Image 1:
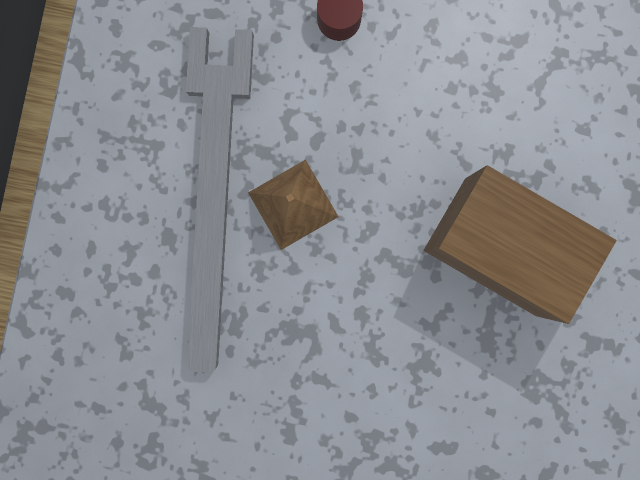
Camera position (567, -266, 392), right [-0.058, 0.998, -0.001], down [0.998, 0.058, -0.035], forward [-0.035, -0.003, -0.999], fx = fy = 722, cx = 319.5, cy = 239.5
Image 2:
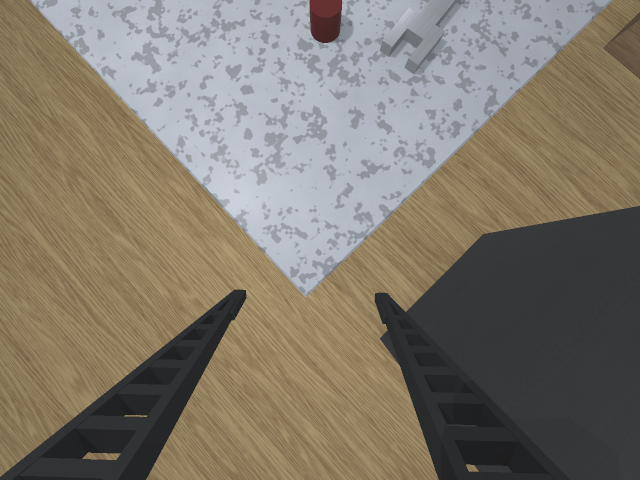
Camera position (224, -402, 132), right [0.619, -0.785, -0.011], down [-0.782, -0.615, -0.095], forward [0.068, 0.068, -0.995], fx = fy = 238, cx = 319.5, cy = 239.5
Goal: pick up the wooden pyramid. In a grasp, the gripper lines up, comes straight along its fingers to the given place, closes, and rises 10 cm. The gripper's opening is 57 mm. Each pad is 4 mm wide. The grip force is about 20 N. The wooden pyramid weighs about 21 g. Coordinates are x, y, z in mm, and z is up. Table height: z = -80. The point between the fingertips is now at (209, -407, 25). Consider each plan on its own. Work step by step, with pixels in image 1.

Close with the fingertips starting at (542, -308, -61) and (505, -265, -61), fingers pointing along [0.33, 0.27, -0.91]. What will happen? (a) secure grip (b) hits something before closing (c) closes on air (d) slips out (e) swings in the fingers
Open fingertips: (256, 220) and (329, 167)
Their height above the table: 19 mm
Way in: clear.
The fingers overlap it by 16 mm from their tips.
Width at the pads: 28 mm
Once gripped, the pads press on it about 25° from head-on.
Weight: about 21 g
Center of mass: (292, 202)
The pads can hold that.
Answer: a

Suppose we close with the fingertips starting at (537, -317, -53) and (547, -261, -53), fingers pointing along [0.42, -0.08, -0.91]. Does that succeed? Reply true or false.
Open fingertips: (241, 211) and (331, 233)
Their height above the table: 27 mm
Way in: clear.
The fingers overlap it by 25 mm from their tips.
They meet a corner or a slope.
That's too steep for friction to hold.
Answer: false
